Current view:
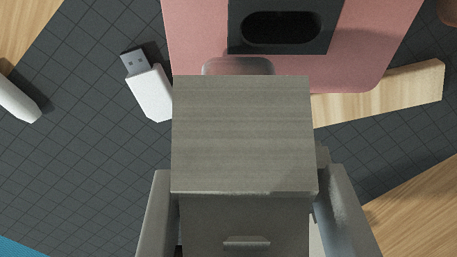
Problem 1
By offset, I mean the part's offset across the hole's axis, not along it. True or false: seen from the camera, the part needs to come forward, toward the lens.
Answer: True
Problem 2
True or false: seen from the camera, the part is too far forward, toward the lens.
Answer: False
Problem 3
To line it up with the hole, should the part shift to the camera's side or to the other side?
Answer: the camera's side
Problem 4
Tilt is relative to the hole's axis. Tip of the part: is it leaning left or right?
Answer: Right.
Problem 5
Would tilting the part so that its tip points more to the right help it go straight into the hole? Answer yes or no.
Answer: no
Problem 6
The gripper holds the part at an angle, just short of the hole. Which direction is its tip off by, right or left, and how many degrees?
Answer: Right, 2 degrees
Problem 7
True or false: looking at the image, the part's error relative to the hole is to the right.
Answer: False
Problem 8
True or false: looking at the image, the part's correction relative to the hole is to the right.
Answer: True
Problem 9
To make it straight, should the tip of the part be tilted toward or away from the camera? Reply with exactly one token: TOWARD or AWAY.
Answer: AWAY
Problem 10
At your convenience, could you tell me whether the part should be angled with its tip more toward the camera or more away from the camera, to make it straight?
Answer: Away
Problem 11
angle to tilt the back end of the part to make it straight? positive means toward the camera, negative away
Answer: +2°
